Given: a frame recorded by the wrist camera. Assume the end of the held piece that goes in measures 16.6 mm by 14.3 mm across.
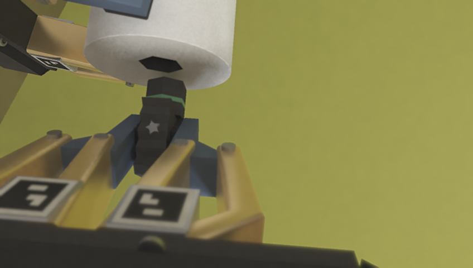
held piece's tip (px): (167, 83)
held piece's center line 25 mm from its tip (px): (161, 143)
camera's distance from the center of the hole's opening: 14.9 cm
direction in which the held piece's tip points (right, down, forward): [0.05, -0.97, 0.25]
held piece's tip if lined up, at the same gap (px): (159, 76)
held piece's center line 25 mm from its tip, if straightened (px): (161, 144)
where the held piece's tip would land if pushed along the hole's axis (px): (169, 73)

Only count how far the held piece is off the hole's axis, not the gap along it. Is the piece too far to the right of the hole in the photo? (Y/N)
Y

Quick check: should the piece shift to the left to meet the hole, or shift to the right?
It should shift to the left.

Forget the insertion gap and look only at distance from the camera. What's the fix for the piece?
Move it toward the camera.

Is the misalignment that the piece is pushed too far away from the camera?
Yes

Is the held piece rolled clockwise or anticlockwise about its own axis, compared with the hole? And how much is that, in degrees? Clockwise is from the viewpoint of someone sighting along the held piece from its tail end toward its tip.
clockwise, 8 degrees
